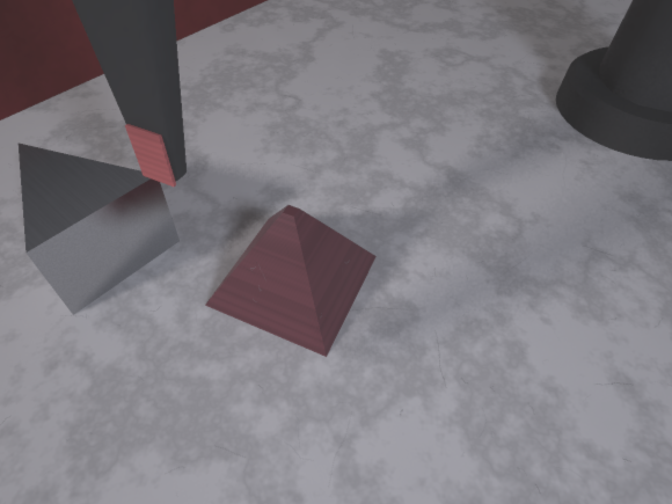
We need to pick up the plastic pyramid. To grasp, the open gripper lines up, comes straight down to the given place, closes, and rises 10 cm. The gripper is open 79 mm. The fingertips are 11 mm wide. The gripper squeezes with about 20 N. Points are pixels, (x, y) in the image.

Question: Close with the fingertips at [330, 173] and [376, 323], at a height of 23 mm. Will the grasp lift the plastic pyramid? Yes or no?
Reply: No
